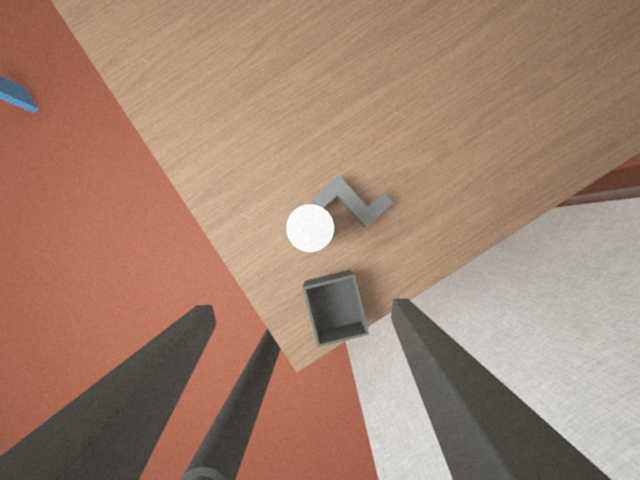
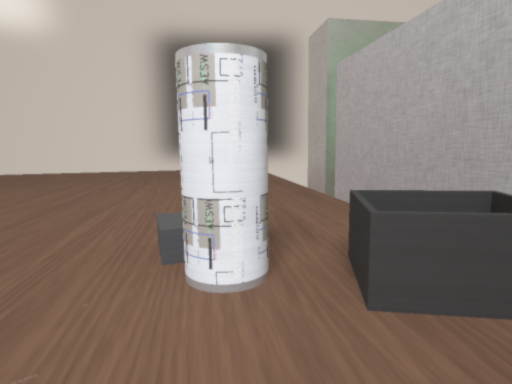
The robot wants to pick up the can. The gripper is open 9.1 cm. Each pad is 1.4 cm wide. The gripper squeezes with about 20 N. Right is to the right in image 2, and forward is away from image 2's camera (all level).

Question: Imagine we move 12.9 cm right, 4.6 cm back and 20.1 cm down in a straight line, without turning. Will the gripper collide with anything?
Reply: No.
